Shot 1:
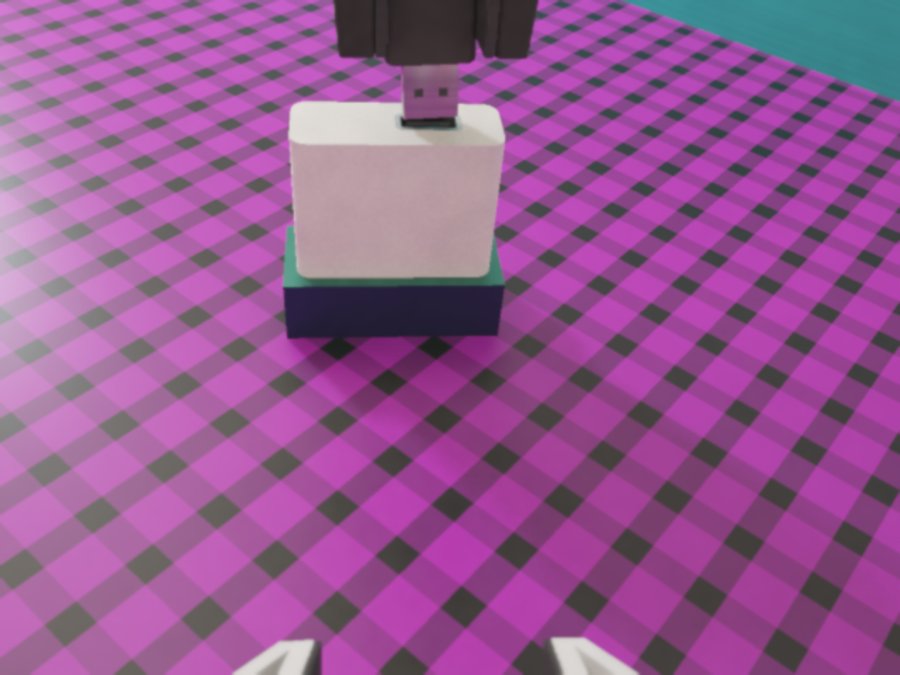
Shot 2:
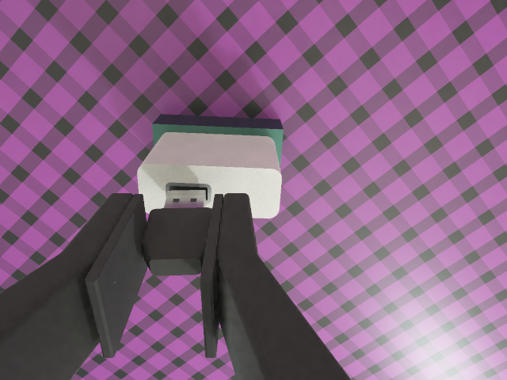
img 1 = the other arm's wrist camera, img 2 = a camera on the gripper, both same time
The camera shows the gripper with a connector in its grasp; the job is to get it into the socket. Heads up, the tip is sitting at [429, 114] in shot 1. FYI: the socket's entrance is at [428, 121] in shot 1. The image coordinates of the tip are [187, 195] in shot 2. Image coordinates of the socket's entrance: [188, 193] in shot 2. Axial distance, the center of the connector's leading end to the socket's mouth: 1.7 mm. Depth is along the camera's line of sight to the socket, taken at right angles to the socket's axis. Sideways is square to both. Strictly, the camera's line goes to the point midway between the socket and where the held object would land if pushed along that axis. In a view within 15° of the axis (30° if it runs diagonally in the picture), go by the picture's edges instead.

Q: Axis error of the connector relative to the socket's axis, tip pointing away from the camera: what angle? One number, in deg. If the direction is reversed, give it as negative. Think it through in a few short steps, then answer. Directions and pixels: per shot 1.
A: If it were straight, the connector would be seen about 61° from end-on
It's seen about 70° from end-on
Its rear end leans 70 - 61 = 9° away from the camera, so its tip points toward the camera
Answer: -9

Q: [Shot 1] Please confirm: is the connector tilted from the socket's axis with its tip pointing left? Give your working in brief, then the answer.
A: Tip at [429, 114]
20 mm back along its center line: [428, 20]
If it were straight, that would be at [435, 26]
The difference has a component of 6.4 px left
At about 4.9 px/mm, that's 6.4 / 4.9 = 1.3 mm
Its rear end leans asin(1.3 / 20) = 4° that way, so its tip points right
Answer: No

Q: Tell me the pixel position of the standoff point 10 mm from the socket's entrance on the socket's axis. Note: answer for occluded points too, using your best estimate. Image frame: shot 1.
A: [430, 79]

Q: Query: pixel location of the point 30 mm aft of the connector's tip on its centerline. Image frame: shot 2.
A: [176, 262]

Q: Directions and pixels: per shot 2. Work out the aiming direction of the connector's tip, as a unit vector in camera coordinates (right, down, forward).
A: [-0.04, -0.55, 0.83]

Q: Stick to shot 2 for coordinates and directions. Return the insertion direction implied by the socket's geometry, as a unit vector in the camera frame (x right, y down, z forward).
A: [0.00, -0.41, 0.91]

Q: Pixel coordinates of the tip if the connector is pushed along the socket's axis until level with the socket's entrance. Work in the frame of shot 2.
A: [187, 193]

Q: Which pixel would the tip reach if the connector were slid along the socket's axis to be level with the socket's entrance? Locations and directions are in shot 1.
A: [429, 121]

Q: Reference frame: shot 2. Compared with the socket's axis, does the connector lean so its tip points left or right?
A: Left

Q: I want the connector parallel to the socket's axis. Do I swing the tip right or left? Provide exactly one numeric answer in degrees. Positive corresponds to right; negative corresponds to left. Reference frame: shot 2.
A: 5
